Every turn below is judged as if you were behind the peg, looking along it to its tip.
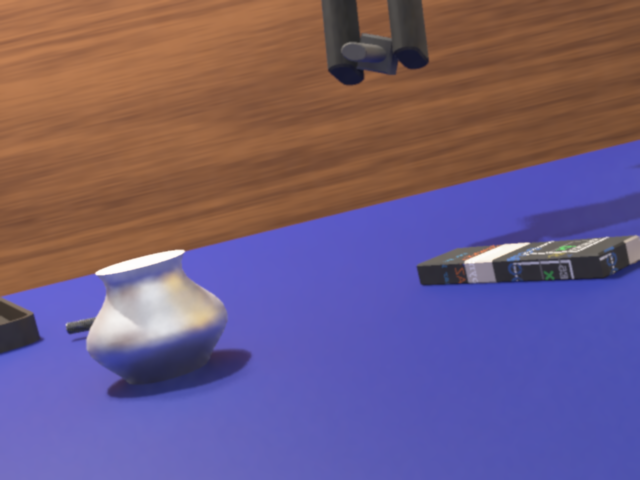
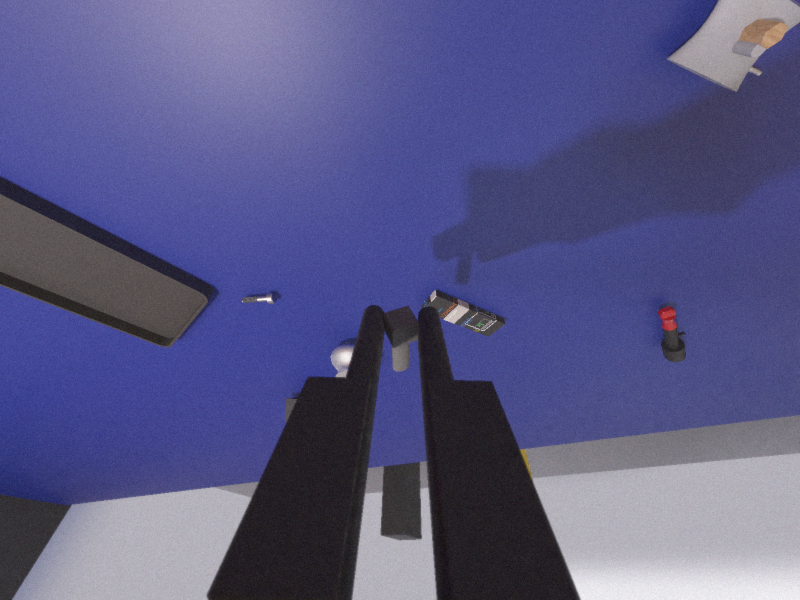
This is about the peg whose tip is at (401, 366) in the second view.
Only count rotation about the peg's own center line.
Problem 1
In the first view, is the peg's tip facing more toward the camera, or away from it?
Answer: toward
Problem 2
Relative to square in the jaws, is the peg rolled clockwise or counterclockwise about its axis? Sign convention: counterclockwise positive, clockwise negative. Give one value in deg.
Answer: 24
